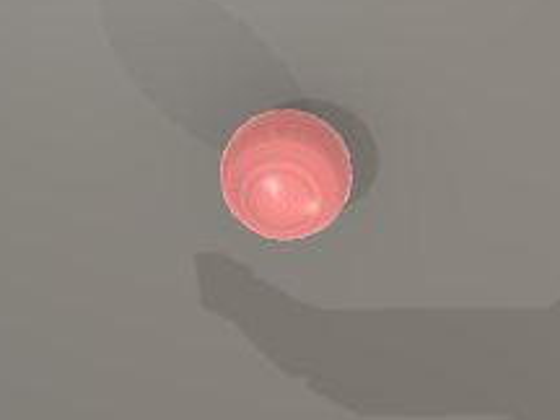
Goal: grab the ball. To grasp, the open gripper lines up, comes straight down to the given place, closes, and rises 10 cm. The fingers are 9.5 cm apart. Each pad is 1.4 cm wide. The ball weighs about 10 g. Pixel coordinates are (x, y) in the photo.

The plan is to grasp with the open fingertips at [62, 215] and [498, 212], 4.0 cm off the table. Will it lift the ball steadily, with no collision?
No
